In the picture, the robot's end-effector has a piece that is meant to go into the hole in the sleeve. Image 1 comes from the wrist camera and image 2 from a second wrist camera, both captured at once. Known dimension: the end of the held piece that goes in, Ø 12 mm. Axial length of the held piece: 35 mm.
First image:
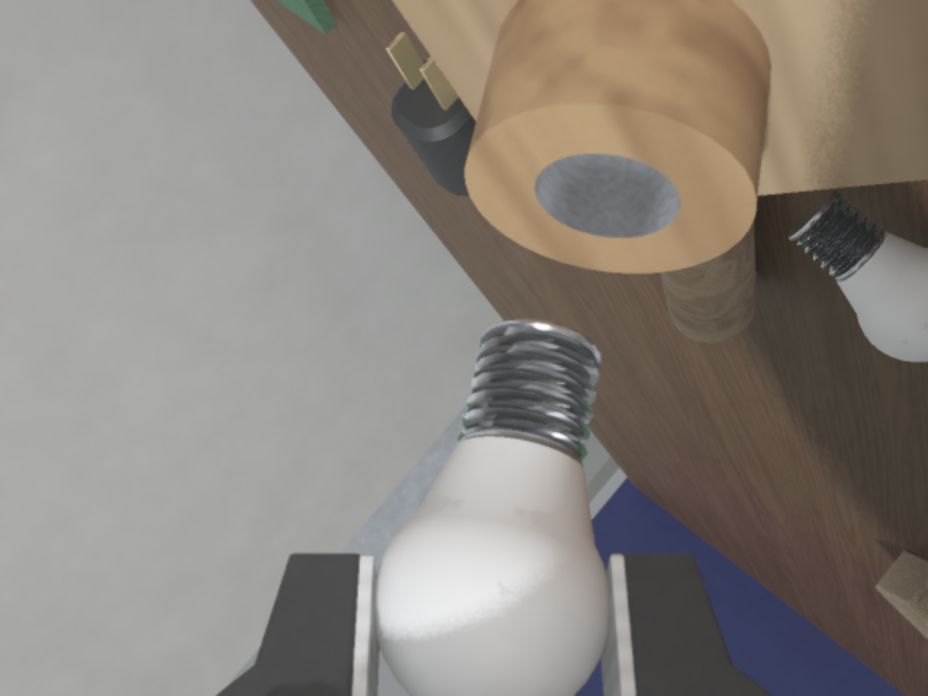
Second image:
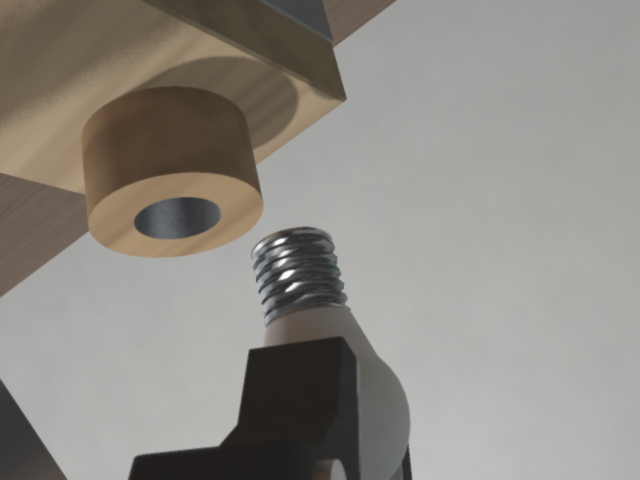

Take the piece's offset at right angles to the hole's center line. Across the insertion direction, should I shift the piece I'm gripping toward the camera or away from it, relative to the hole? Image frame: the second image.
I should shift it away from the camera.

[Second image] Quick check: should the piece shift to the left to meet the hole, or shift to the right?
It should shift to the left.

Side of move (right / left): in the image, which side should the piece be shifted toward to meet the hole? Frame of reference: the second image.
Left
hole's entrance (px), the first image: (606, 198)
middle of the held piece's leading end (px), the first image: (542, 346)
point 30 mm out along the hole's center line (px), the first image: (546, 533)
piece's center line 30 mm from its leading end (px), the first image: (479, 662)
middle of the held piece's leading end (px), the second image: (291, 245)
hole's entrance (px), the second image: (178, 219)
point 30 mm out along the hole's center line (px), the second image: (208, 424)
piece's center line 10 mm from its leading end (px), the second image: (305, 311)
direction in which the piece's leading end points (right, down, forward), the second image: [-0.21, -0.88, 0.42]
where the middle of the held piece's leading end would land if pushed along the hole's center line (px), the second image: (281, 196)
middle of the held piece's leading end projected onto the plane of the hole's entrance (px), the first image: (556, 275)

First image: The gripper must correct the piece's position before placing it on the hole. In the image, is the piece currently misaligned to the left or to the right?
To the left
